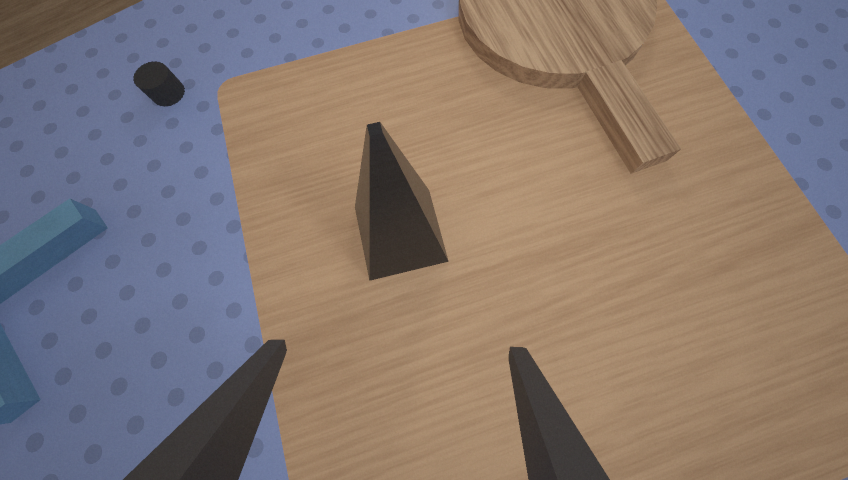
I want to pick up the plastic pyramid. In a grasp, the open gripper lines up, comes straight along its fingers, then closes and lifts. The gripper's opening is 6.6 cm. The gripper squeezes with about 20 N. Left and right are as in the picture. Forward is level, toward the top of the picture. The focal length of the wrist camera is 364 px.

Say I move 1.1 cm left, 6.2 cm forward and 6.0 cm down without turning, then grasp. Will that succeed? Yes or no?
Yes
